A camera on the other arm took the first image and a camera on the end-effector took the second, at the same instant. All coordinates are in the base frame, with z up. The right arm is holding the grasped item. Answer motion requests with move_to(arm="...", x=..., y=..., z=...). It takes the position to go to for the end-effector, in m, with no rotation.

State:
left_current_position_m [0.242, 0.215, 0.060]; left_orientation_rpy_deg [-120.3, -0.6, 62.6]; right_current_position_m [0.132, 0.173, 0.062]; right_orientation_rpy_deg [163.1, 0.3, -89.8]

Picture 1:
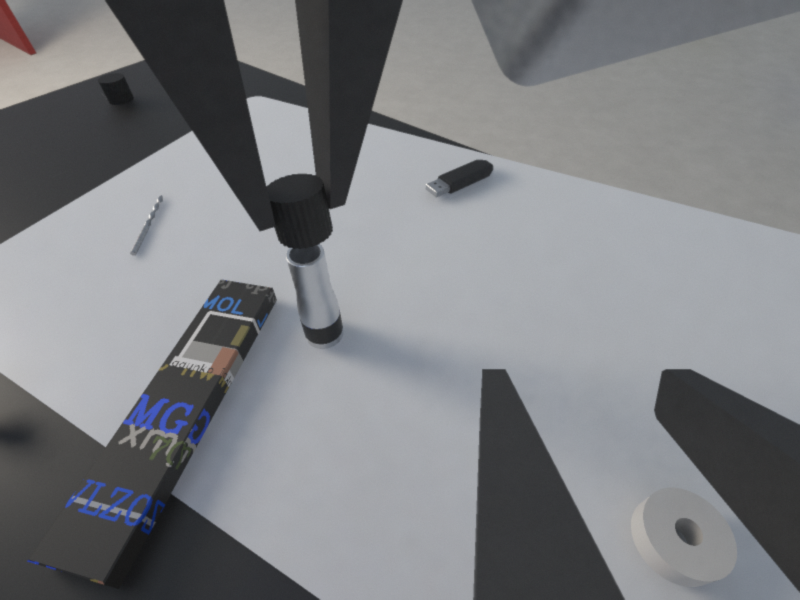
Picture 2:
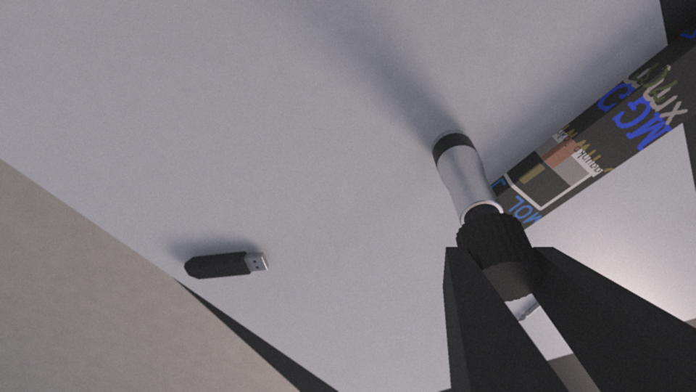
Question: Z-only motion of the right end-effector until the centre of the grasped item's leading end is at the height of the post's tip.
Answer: move_to(arm="right", x=0.132, y=0.173, z=0.050)

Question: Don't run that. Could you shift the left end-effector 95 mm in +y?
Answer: move_to(arm="left", x=0.242, y=0.310, z=0.060)
